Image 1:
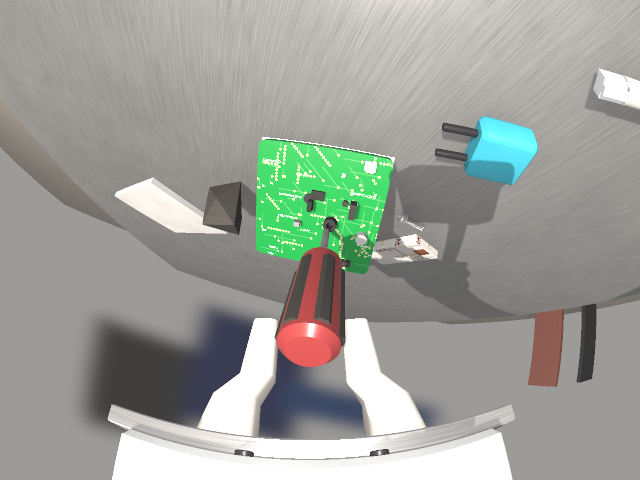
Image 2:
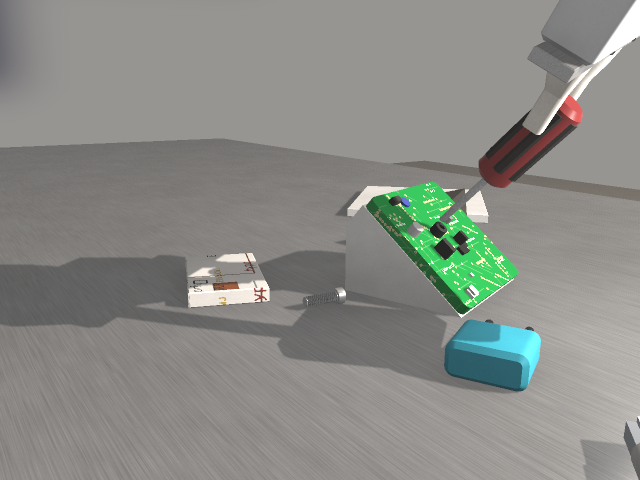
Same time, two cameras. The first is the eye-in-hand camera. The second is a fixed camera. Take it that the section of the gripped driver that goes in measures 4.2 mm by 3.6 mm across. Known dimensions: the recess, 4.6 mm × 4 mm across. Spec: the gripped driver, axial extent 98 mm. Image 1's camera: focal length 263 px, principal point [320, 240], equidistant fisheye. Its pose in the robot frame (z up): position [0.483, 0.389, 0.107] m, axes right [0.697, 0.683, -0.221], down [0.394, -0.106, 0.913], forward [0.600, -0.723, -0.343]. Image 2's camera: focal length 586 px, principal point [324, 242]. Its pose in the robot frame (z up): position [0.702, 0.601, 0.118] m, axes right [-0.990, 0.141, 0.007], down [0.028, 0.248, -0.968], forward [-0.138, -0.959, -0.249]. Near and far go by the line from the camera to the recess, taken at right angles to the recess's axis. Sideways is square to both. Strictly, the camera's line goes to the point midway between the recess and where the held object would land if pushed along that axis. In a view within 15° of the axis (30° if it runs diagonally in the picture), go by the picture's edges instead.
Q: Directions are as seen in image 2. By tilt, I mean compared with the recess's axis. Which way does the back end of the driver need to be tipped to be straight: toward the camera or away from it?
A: The back end needs to be tipped away from the camera.
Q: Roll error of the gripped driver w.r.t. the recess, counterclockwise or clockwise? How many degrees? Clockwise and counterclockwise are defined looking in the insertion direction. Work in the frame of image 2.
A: Hard to tell from this view: probably between 1° counterclockwise and 37° counterclockwise. I'd look again from closer, or from another side.
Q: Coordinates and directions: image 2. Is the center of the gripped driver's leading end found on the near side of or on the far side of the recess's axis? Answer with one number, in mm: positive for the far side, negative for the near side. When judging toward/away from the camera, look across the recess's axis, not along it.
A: +2
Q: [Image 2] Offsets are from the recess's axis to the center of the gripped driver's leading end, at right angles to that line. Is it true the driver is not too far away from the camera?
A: No
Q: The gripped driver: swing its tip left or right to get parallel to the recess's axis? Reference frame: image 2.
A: Right
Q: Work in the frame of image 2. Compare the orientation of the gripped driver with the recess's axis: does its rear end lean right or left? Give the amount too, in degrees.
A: Right, 3°
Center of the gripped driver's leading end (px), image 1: [326, 231]
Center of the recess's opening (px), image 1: [329, 226]
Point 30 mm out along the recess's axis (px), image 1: [320, 249]
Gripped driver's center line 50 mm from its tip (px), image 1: [319, 273]
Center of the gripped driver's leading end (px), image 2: [441, 220]
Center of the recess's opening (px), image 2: [441, 226]
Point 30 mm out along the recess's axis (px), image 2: [475, 191]
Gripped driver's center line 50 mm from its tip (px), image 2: [501, 165]
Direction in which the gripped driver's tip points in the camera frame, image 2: [-0.51, 0.56, 0.65]
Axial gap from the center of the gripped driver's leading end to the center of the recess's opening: 2 mm
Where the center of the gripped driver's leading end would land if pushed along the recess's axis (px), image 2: [439, 222]
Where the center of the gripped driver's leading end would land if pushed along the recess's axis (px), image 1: [326, 229]
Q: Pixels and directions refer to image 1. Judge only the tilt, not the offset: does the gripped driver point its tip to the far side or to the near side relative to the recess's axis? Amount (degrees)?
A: Far side, 5°
